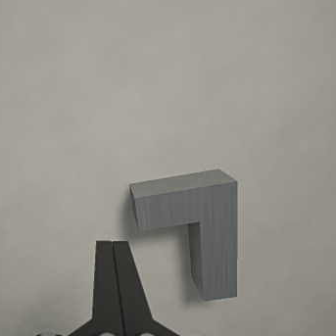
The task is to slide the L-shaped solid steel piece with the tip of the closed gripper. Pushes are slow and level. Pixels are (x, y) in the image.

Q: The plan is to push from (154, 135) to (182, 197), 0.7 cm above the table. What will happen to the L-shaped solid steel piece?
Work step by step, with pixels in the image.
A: In the image, it goes mostly down.
The center of mass is at (196, 226). Projected to the push's height, it's at (193, 221).
The push's line passes through the center of mass.
Pushing down, through the center of mass, slides it with almost no turn.
Answer: It slides along with almost no turn.
